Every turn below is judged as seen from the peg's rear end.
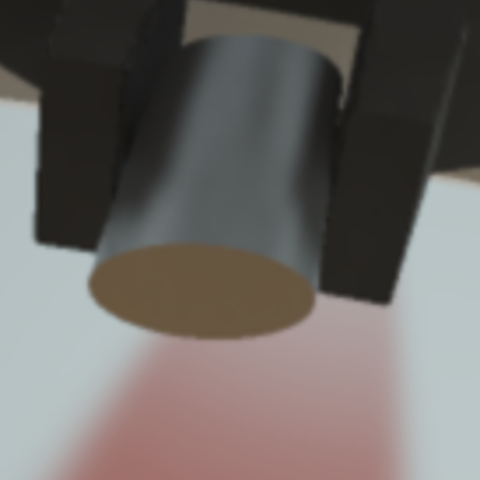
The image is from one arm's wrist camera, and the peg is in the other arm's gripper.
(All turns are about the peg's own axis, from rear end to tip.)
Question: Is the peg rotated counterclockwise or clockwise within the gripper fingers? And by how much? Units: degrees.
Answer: clockwise, 7°

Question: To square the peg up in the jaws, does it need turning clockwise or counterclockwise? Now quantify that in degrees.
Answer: counterclockwise, 7°

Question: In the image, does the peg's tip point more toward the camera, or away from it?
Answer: toward
